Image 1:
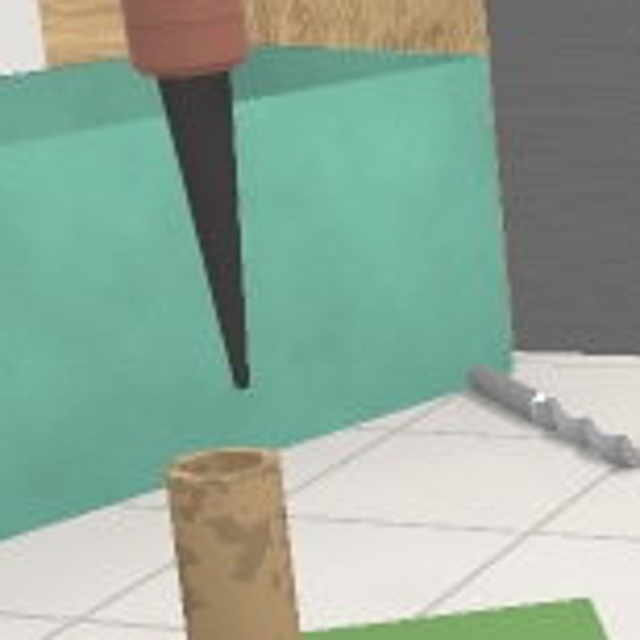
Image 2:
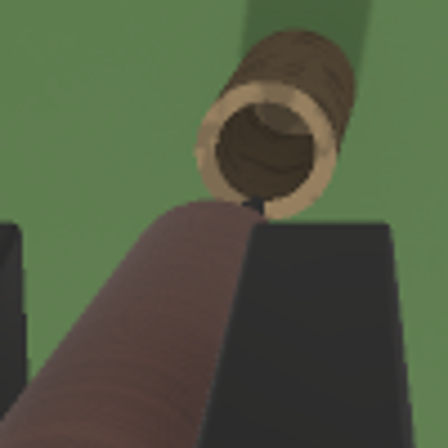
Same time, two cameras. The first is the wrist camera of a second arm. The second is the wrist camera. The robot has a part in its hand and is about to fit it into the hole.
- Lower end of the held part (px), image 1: (242, 387)
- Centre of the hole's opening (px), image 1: (222, 462)
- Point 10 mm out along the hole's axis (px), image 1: (210, 364)
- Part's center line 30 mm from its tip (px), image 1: (194, 80)
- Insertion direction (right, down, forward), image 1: [0.05, 0.95, 0.30]
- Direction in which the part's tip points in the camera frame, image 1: [0.09, 0.95, 0.31]
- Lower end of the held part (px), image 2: (255, 204)
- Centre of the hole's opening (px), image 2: (265, 151)
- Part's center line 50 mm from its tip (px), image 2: (179, 349)
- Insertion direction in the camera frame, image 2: [0.00, -0.12, 0.99]
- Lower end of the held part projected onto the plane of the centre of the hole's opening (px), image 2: (263, 185)
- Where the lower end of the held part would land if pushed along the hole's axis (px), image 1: (251, 460)

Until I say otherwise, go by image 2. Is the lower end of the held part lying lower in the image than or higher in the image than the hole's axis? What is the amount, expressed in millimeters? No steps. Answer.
Lower, 2.8 mm

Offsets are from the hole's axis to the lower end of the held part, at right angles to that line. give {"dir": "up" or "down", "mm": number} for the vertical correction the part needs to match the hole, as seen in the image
{"dir": "up", "mm": 2.8}

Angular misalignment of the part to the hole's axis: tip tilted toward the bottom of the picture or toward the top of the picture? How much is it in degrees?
Down, 1.9°

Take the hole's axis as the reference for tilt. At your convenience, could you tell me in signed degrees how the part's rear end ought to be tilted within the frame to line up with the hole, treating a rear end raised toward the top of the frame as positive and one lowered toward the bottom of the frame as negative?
-1.9°

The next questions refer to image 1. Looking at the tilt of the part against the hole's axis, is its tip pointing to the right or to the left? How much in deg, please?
Right, 1.9°
